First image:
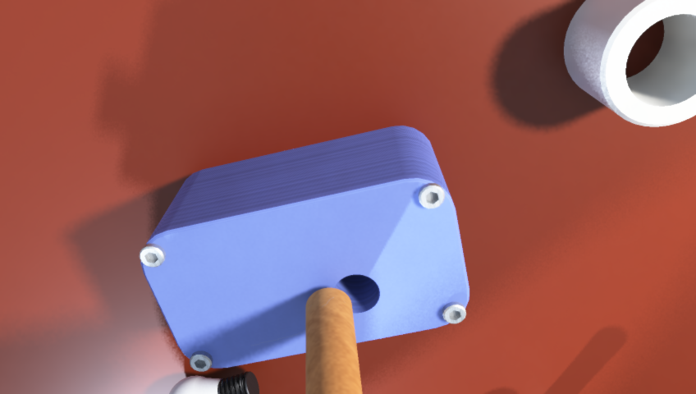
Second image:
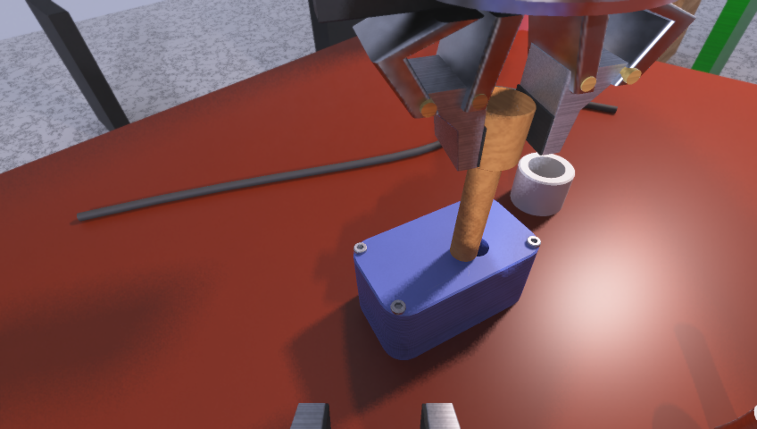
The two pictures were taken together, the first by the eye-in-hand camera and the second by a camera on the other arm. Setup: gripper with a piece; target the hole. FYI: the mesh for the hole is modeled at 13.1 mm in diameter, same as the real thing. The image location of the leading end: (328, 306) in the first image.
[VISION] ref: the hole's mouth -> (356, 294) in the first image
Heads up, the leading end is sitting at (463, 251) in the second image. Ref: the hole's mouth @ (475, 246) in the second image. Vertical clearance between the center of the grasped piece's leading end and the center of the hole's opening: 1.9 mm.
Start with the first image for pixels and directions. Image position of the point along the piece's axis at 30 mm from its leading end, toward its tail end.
(333, 386)
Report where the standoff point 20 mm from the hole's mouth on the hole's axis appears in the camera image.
(357, 342)
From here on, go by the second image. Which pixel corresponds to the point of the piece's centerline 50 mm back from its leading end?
(485, 165)
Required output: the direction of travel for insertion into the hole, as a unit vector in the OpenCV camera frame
[0.04, 0.72, 0.69]
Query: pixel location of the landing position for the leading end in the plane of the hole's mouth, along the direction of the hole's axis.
(462, 253)
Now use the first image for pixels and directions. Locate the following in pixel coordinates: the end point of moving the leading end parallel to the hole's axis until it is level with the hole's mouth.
(329, 302)
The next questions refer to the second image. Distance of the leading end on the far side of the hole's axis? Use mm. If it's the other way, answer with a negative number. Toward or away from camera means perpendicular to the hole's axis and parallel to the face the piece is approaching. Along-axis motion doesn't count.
-6
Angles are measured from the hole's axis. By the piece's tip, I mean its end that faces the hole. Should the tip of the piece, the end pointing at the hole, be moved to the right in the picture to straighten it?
Yes
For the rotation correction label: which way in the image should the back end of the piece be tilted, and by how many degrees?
Left, 3°
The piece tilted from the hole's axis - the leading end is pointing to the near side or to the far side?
Near side
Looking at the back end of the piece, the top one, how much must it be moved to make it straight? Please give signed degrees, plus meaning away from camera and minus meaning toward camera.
-2°
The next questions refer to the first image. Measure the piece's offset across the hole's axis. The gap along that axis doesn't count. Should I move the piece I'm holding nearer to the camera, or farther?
I should move it nearer.
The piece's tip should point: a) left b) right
b
